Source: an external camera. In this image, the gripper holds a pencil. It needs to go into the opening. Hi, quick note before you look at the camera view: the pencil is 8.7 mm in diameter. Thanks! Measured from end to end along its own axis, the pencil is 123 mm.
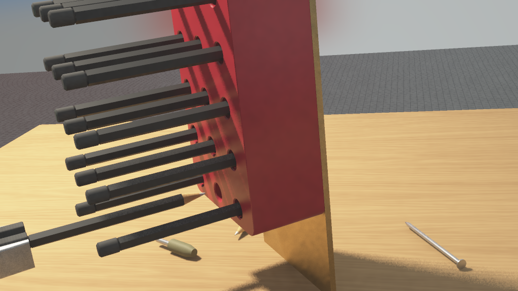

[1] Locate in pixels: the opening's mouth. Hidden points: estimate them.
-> (217, 192)
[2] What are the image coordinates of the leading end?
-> (205, 193)
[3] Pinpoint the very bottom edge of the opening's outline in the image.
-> (220, 201)
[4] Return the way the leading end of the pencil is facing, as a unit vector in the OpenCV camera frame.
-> [0.89, -0.23, 0.39]
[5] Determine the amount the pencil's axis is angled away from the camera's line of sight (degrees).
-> 73
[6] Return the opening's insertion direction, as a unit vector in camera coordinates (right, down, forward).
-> [0.89, -0.23, 0.39]
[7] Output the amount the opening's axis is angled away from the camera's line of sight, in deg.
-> 72
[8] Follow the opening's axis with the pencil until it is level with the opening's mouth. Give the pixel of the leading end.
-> (217, 189)
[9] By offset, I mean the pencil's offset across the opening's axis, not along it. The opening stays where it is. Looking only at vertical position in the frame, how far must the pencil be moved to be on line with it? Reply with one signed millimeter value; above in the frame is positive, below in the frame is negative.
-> -1.6 mm
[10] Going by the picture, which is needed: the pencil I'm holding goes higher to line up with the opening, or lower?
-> lower
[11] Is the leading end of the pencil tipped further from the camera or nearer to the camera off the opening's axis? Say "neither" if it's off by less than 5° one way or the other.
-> neither
